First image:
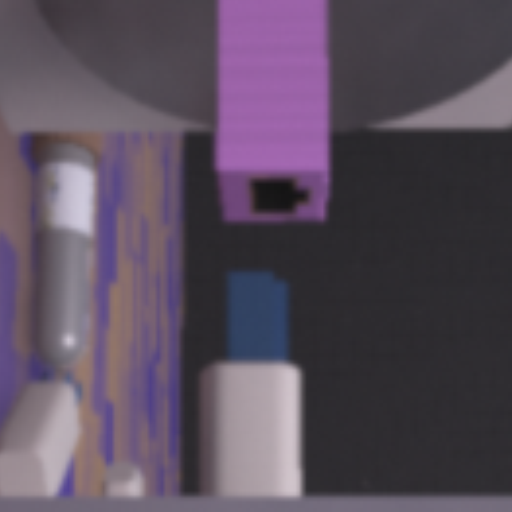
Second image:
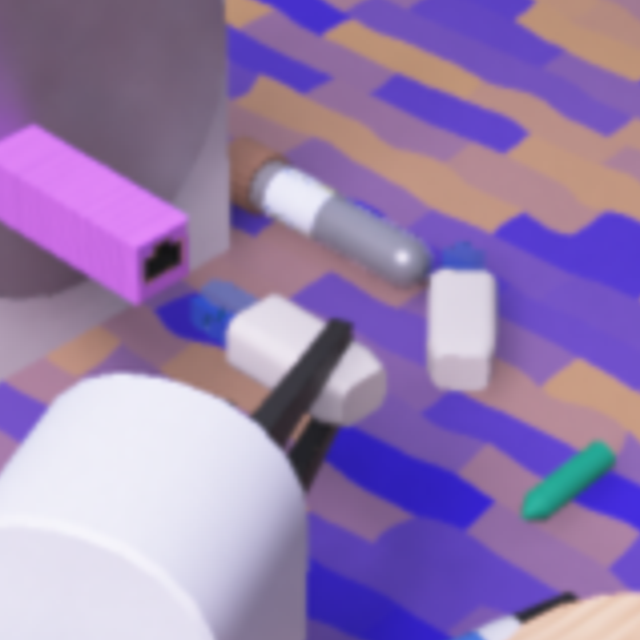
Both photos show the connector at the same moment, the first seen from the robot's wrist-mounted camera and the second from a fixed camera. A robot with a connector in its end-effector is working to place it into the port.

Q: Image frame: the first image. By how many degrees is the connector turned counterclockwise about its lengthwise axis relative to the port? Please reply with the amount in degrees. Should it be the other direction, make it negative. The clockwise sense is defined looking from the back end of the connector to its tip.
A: -1
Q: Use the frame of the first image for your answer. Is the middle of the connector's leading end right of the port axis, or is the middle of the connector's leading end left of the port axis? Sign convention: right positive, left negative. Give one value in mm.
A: -3.5
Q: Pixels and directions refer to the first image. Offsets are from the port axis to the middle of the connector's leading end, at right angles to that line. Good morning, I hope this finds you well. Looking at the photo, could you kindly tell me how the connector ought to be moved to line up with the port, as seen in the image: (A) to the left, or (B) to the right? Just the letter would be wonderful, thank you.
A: B
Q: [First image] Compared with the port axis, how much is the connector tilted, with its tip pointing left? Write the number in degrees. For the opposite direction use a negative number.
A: 0
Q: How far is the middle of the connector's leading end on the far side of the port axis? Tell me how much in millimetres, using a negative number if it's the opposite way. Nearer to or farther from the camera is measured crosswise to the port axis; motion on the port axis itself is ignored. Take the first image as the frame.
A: -0.1
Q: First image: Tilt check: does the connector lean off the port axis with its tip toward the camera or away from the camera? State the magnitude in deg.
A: 0 degrees
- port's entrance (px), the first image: (273, 196)
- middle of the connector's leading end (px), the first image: (250, 286)
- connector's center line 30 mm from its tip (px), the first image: (250, 475)
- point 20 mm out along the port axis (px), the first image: (273, 316)
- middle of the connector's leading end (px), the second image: (207, 301)
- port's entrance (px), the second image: (163, 261)
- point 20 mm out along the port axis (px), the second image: (223, 298)
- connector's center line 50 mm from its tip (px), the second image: (364, 397)
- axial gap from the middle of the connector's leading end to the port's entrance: 15.0 mm
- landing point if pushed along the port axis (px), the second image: (163, 273)
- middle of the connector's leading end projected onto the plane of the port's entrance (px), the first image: (251, 196)
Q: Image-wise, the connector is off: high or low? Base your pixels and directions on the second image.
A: Low
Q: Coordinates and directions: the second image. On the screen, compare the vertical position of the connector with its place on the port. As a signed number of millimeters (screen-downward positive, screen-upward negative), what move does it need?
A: -2.5 mm
